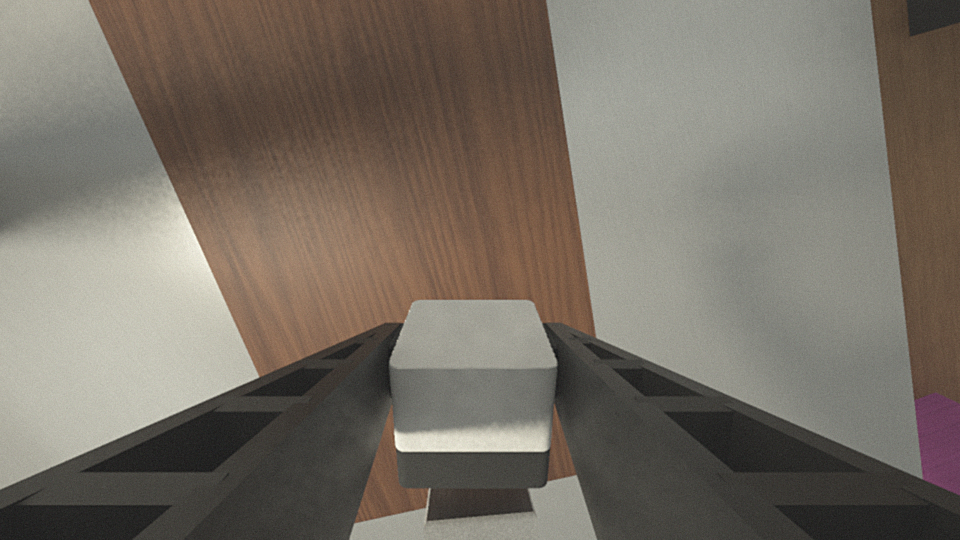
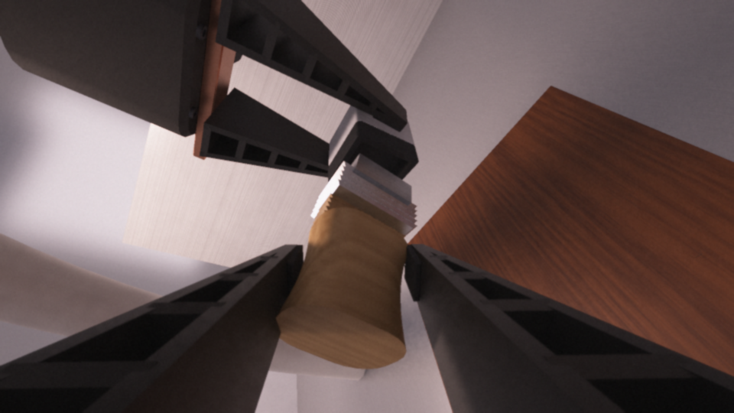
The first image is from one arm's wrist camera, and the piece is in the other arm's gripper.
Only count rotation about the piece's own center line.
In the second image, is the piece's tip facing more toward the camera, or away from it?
Away
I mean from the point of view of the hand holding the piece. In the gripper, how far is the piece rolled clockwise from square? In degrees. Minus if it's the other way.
31
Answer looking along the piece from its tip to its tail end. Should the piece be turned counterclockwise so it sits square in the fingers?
No
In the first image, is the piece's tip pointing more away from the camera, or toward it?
Toward
